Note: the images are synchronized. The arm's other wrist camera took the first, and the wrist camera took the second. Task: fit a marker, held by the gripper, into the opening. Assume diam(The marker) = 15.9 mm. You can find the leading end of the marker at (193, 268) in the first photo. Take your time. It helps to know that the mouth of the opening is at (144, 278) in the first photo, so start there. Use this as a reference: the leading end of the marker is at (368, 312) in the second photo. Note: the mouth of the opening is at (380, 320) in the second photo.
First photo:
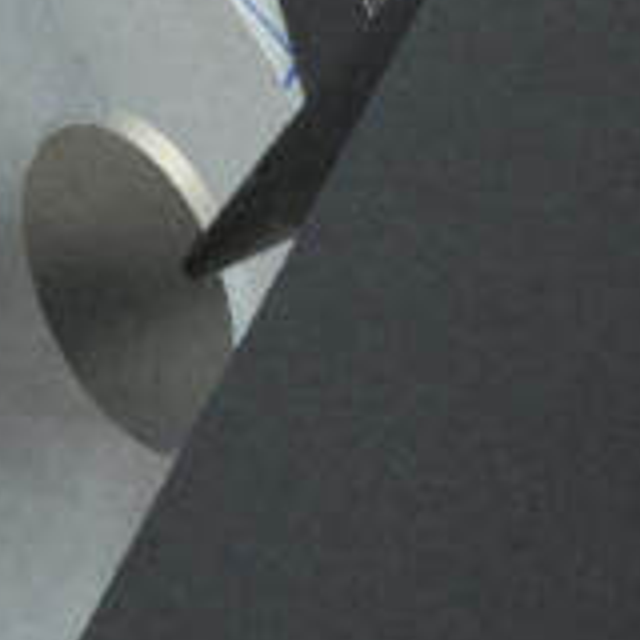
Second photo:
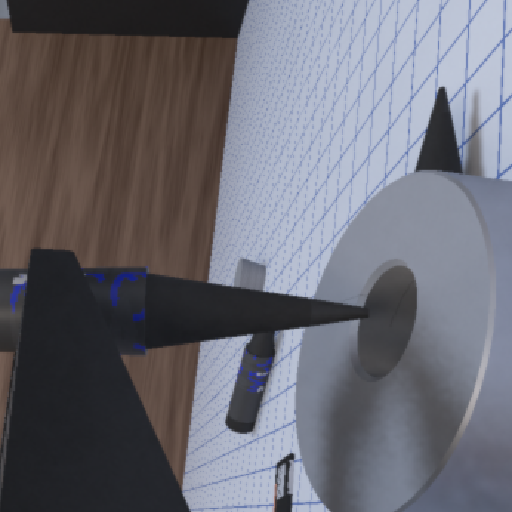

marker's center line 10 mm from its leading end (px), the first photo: (308, 176)
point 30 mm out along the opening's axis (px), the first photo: (621, 73)
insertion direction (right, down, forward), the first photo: [-0.83, 0.40, 0.39]
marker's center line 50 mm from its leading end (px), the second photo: (59, 310)
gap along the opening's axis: 2.4 mm
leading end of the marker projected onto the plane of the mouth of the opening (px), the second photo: (383, 315)
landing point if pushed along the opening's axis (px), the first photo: (158, 283)

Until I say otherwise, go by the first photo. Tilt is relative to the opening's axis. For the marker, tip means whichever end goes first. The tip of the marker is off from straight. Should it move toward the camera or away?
toward

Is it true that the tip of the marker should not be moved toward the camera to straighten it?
No

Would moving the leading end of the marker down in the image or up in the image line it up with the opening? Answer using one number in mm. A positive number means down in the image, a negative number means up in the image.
-0.6

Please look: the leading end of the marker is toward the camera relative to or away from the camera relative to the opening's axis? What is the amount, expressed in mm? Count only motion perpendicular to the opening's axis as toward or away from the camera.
away, 1.0 mm

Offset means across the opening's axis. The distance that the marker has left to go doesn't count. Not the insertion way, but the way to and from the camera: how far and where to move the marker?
1.0 mm closer to the camera

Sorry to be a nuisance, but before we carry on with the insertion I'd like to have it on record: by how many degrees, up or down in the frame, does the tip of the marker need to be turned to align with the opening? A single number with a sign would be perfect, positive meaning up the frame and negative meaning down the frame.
+12°

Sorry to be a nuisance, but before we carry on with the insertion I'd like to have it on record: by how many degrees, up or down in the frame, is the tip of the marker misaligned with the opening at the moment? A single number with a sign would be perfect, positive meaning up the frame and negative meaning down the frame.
-12°
